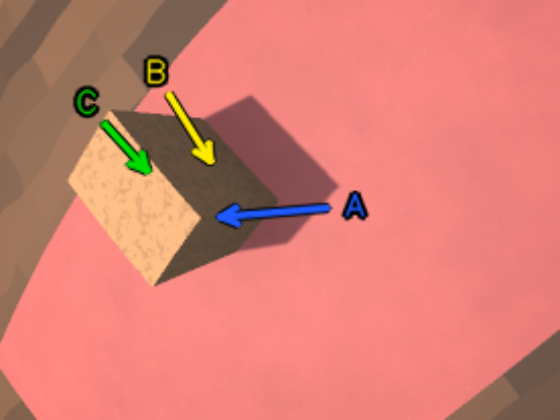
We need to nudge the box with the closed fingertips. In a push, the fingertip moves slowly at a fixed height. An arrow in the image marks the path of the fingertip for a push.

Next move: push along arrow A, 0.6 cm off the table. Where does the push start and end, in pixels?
From (327, 207) to (220, 216)

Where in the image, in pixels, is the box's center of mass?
(178, 190)

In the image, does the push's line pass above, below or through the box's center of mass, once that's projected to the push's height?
Below it

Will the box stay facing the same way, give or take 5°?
No
